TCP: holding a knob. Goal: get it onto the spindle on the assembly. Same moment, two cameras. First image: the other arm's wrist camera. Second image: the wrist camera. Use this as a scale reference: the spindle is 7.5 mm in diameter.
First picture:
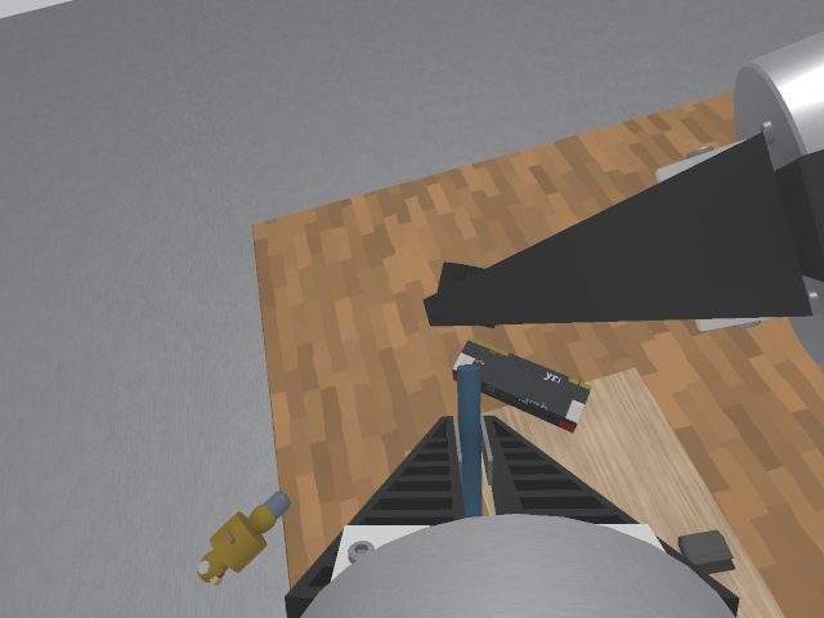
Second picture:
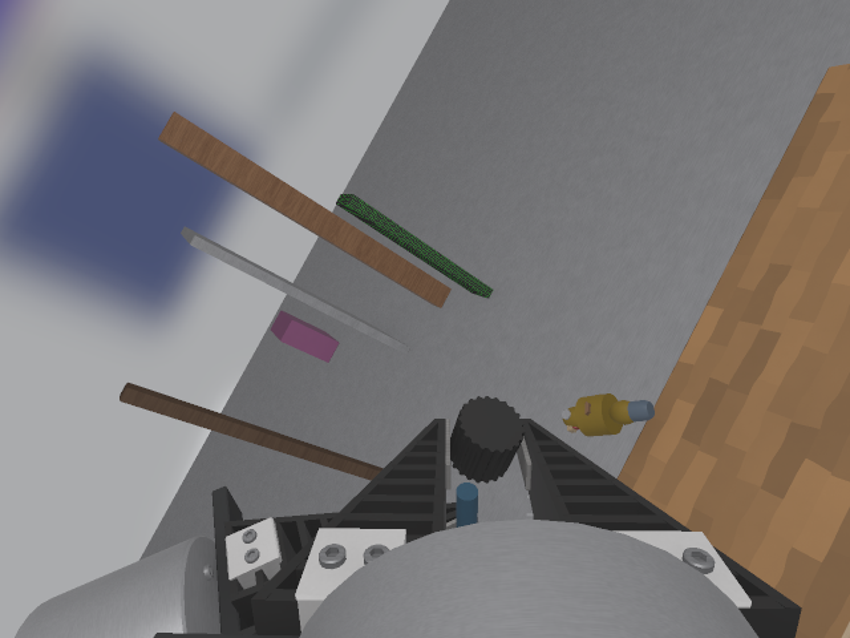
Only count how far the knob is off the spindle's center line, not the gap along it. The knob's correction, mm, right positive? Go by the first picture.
1.5 mm
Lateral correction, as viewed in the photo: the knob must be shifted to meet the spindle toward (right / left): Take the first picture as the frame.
Right
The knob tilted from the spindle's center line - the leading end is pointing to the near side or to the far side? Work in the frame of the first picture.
near side
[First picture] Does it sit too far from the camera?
Yes.
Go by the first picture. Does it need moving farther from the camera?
No.
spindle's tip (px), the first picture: (468, 367)
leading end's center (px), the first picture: (462, 321)
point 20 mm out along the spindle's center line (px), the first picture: (467, 305)
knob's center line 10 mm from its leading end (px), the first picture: (469, 291)
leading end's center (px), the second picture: (478, 454)
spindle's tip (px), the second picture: (467, 491)
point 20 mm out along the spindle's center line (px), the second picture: (467, 449)
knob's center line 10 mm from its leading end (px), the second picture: (485, 436)
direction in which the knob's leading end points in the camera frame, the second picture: [-0.17, 0.74, 0.66]
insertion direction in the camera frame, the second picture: [0.04, 0.85, 0.52]
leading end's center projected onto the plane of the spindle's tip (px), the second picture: (477, 484)
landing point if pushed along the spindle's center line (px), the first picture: (463, 363)
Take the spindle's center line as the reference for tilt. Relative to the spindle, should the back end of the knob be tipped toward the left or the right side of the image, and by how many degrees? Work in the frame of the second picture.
Toward the left side, 13 degrees
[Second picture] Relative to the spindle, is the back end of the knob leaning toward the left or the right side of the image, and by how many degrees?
Toward the right side, 13 degrees
